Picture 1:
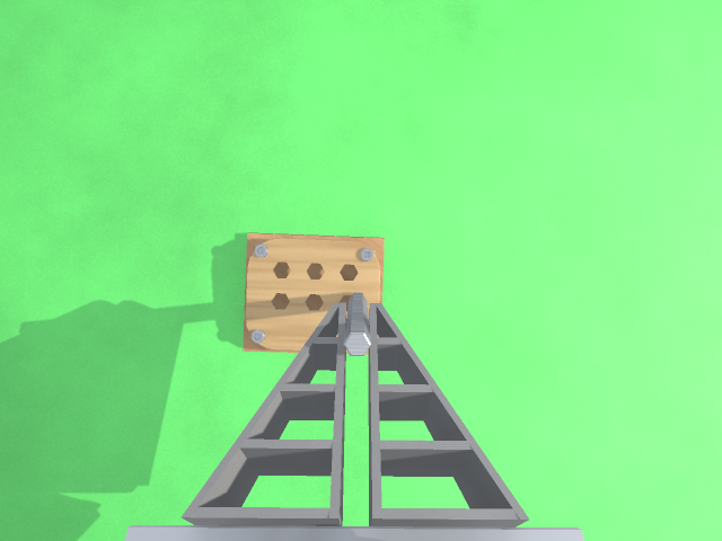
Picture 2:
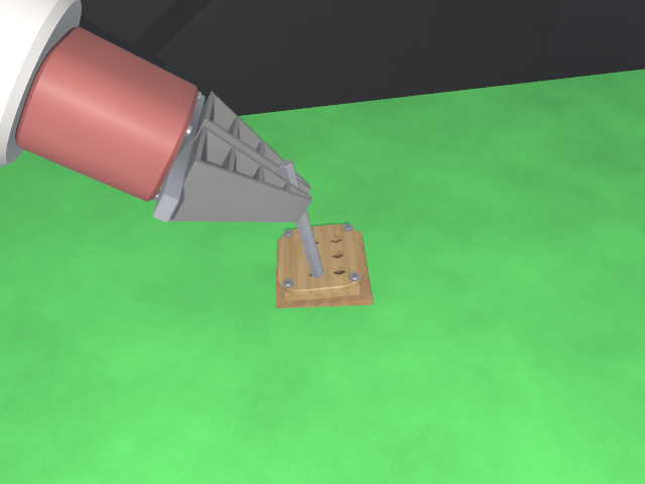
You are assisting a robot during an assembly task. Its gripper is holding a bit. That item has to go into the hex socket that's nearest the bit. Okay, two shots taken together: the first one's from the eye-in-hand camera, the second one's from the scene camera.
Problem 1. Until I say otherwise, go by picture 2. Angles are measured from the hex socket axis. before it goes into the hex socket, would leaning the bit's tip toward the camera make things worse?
yes
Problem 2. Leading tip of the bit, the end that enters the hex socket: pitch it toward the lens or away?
Away
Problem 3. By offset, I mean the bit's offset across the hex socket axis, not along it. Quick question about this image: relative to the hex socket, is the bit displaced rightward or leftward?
It's displaced rightward.
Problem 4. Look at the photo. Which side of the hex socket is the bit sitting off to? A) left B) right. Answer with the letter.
B
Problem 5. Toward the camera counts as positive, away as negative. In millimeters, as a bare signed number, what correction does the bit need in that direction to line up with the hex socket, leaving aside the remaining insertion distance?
-3.8
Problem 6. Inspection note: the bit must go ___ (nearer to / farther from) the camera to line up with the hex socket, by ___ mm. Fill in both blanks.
Farther from, 3.8 mm
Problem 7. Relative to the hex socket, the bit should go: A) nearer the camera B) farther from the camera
B
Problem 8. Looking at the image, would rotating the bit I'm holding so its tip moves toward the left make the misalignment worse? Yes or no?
No
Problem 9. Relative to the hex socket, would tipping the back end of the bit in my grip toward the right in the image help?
Yes
